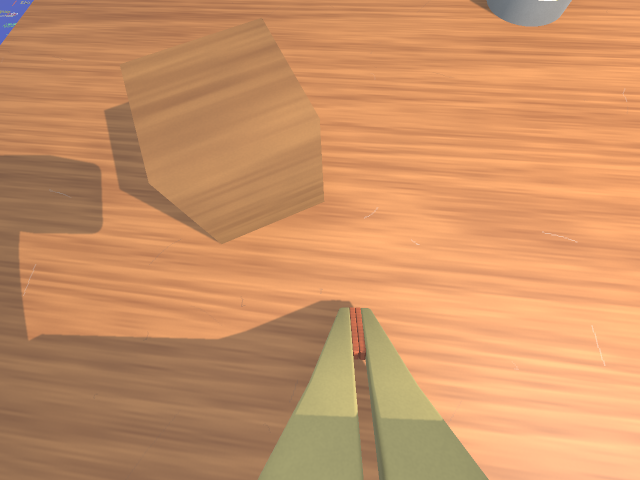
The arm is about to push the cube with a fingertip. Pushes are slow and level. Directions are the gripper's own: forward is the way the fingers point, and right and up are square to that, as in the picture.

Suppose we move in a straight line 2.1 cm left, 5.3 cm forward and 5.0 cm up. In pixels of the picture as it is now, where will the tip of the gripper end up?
(312, 169)

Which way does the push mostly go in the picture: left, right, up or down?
up

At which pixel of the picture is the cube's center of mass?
(239, 144)

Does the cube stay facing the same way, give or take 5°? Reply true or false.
false
